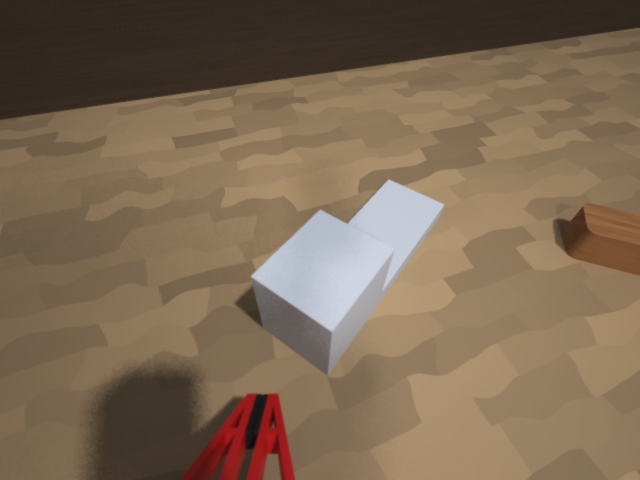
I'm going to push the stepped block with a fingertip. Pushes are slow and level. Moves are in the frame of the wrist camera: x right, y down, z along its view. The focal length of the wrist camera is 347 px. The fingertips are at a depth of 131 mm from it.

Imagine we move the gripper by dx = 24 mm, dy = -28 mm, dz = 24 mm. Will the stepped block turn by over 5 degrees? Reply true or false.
false

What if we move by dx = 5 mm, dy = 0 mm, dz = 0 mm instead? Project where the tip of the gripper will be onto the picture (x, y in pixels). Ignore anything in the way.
(276, 401)
